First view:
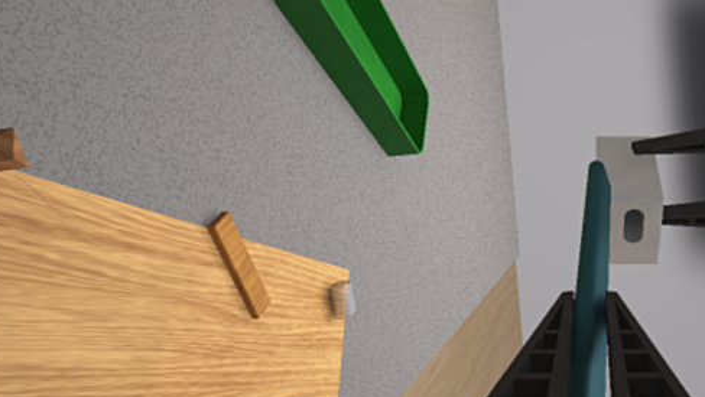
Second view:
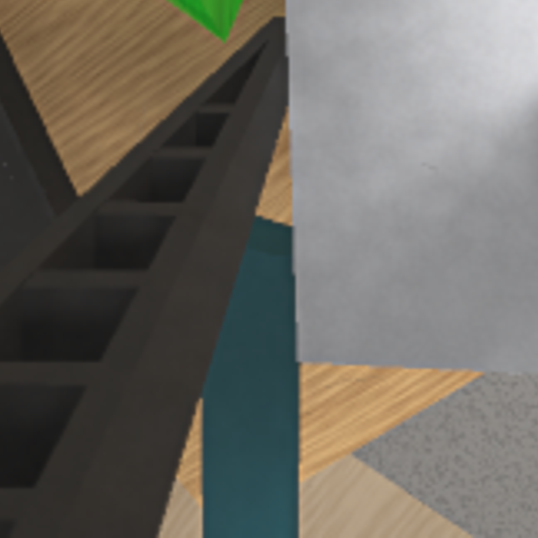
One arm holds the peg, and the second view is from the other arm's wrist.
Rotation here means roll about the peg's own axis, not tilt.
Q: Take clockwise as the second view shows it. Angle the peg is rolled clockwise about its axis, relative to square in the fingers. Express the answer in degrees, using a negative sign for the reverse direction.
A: 17

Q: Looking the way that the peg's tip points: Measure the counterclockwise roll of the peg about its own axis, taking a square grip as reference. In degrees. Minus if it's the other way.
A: 17
